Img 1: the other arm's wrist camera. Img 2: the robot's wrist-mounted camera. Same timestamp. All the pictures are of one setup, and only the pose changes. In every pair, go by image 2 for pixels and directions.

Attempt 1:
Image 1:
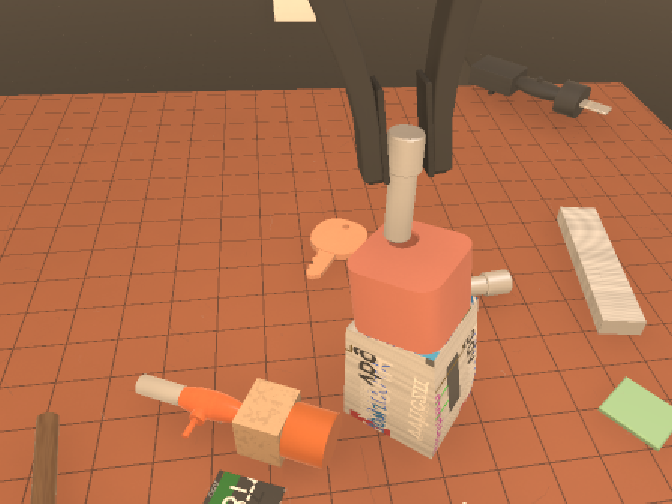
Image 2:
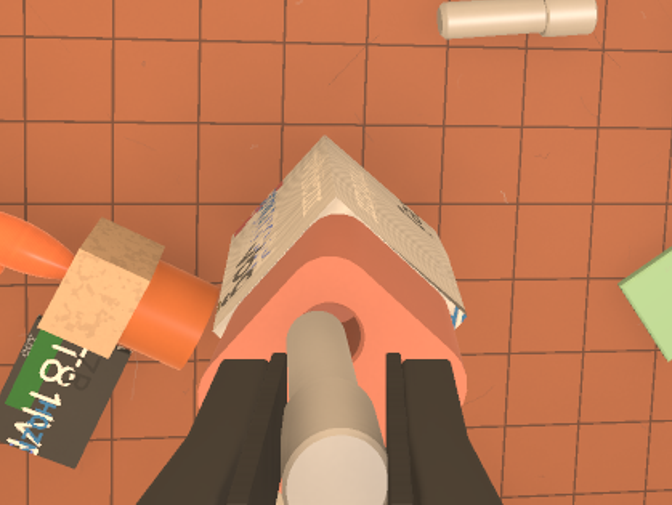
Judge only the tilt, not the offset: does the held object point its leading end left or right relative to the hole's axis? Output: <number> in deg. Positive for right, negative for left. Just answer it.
-8
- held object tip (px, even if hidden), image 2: (315, 337)

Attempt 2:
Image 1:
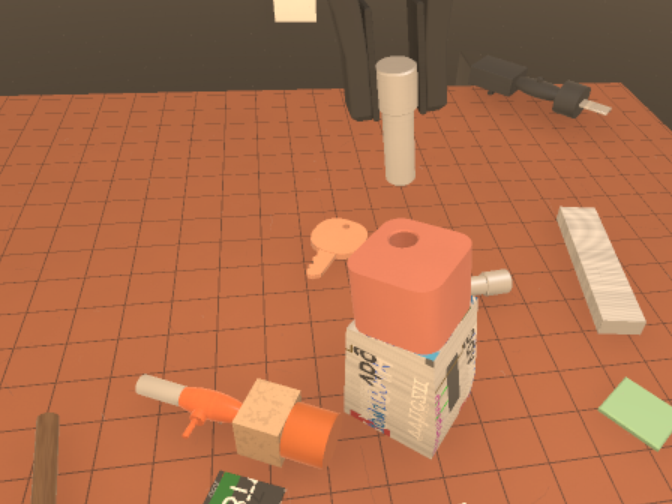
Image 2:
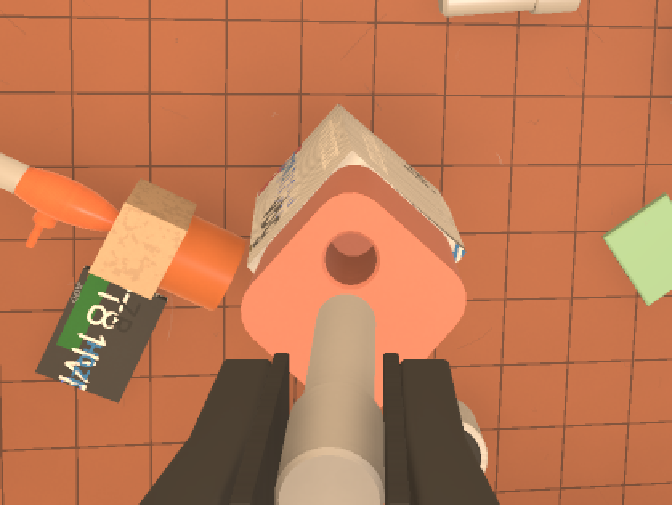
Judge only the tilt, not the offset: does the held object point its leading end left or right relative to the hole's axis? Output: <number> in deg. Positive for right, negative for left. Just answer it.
0
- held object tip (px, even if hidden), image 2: (346, 318)

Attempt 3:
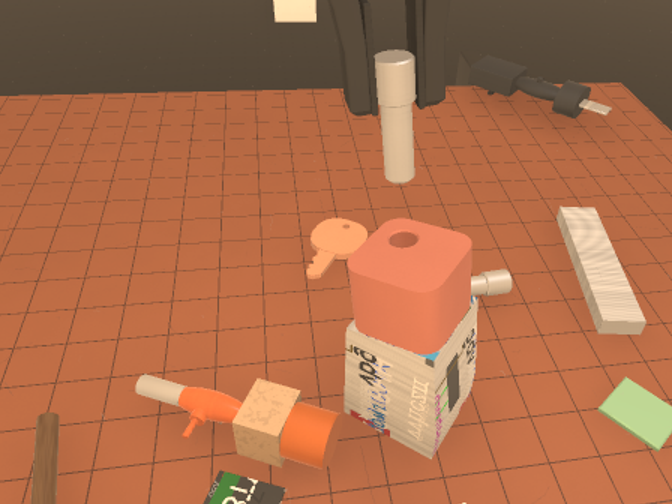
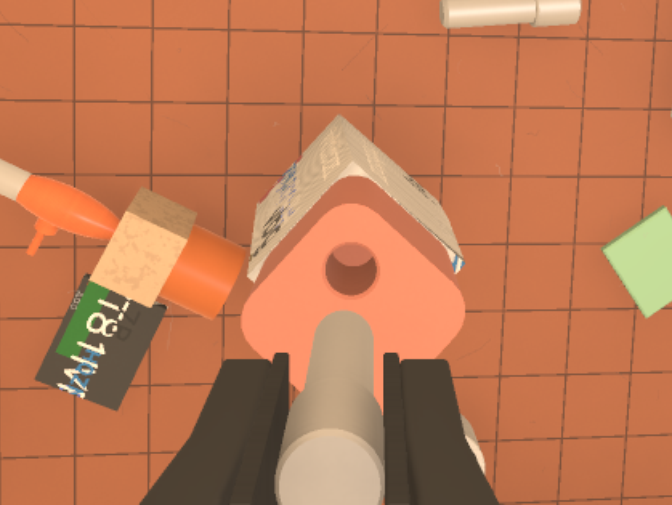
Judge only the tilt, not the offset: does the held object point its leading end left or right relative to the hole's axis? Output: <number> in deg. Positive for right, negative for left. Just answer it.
0
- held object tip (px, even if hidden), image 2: (344, 336)

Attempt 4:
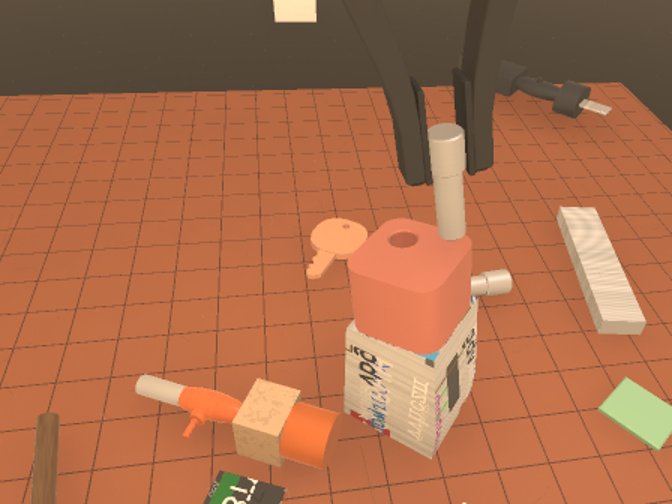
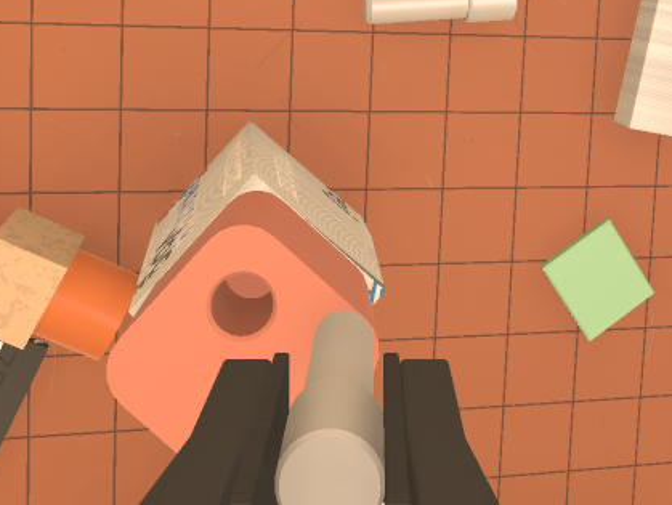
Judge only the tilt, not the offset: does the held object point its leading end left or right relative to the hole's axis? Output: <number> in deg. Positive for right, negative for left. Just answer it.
4
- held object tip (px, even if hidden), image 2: (344, 336)

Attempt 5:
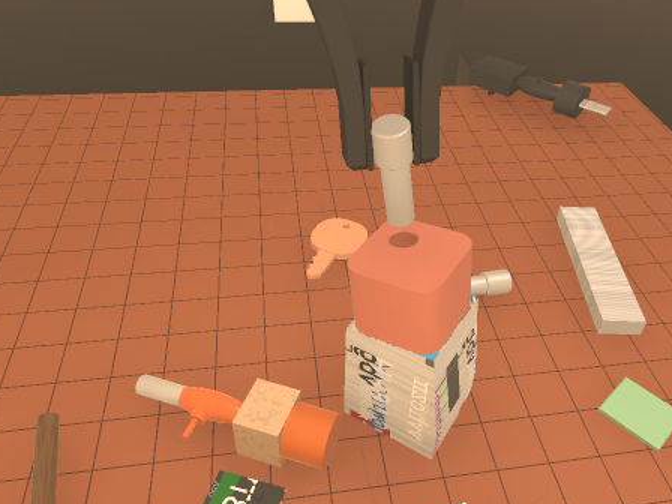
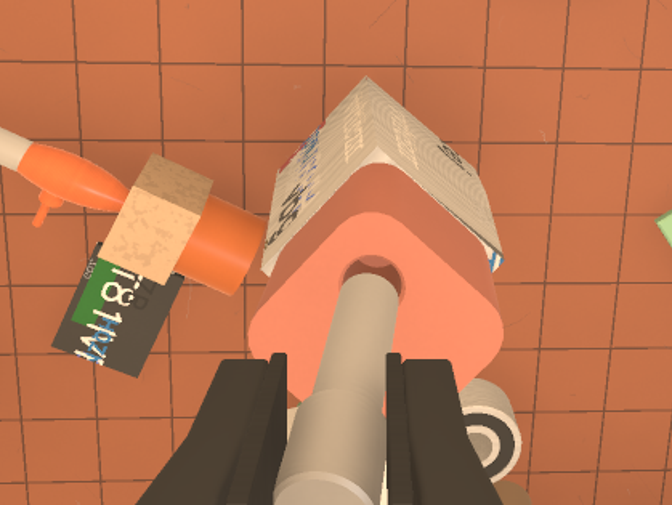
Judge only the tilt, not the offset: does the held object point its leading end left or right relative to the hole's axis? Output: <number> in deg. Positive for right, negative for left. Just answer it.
3
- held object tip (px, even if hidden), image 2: (369, 294)

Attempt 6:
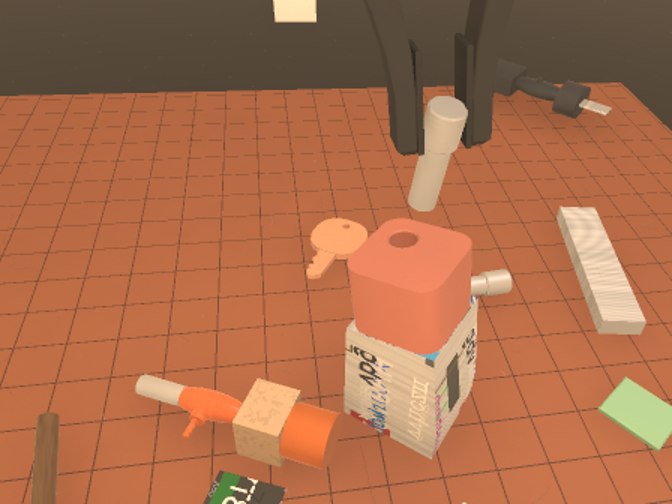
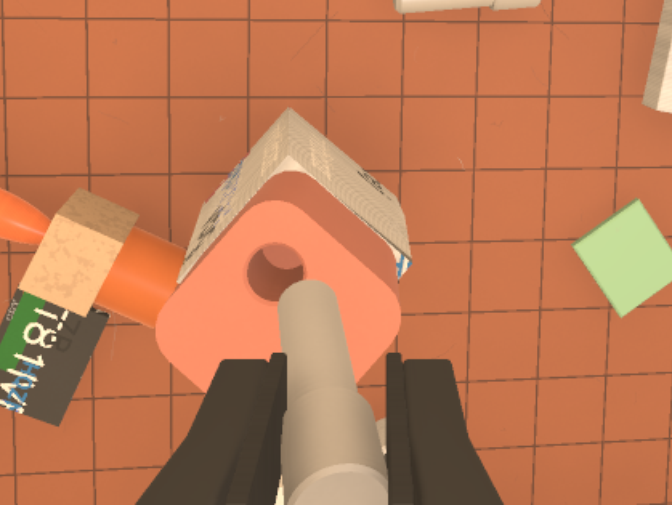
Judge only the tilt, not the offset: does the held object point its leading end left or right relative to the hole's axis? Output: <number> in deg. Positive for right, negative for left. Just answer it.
-14
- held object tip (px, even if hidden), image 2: (306, 301)
